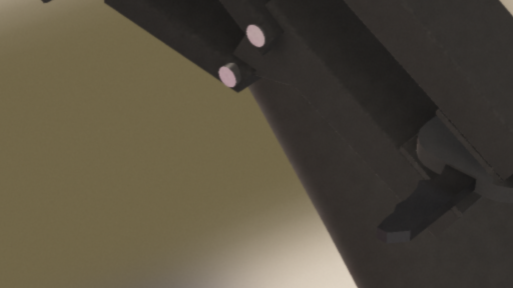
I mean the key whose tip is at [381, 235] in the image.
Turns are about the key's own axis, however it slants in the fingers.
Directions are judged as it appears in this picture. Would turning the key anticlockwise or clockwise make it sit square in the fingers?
clockwise
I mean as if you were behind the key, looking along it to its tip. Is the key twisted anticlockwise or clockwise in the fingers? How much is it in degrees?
32 degrees clockwise
